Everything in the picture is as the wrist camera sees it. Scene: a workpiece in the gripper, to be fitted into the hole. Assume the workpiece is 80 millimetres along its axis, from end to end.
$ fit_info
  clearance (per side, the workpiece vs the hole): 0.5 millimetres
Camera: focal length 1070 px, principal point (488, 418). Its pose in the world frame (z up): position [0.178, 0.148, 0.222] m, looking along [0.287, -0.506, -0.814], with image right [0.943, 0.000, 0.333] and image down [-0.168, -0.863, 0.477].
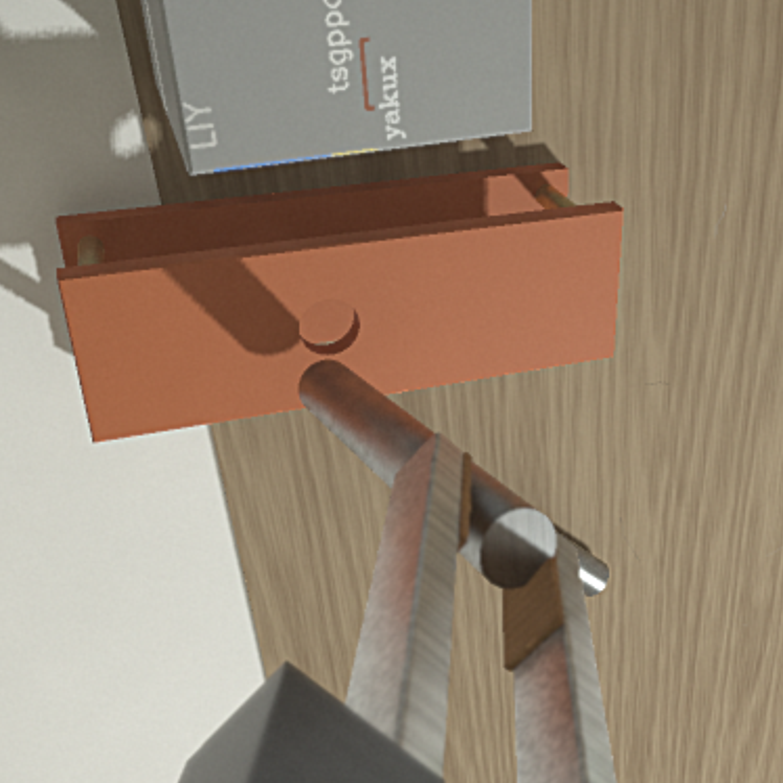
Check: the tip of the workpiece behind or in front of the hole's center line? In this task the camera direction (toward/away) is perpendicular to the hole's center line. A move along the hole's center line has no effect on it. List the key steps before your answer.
Tip at (326, 387), hole at (329, 327)
Gap along the axis ≈ 8.7 mm
Pushed straight in, it lands at (317, 367)
Its miss has a component of 30.7 px away from the viewer
Scale that way ≈ 4.54 px/mm
Offset = 30.7 / 4.54 = 6.8 mm
Answer: Behind

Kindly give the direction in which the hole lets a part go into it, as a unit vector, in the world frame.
[0.00, 0.00, -1.00]

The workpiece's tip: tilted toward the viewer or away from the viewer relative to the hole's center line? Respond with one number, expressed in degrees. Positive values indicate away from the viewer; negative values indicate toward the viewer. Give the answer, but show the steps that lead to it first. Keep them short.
Tip at (326, 387)
50 mm back along its center line: (426, 472)
If it were straight, that would be at (394, 535)
The difference has a component of 37.5 px toward the viewer
At about 5.23 px/mm, that's 37.5 / 5.23 = 7.2 mm
Its back end leans asin(7.2 / 50) = 8° that way, so its tip points away from the viewer
Answer: 8

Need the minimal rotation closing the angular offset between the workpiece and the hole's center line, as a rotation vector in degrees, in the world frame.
[11, -7, 0]

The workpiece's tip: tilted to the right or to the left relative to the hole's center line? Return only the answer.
Left

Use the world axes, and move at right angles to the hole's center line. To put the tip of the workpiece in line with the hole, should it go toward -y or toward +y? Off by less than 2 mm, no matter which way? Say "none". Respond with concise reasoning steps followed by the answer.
Move to the right ≈ 5.6 mm, along [0.95, 0.32, 0.00]
Move away from the viewer ≈ -6.8 mm, along [0.32, -0.95, 0.00]
y: 5.6 × 0.32 + -6.8 × -0.95 = 8.3 mm
Answer: +y

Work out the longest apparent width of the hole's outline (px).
62

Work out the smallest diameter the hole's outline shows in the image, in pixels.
55

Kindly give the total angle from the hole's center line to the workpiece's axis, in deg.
13
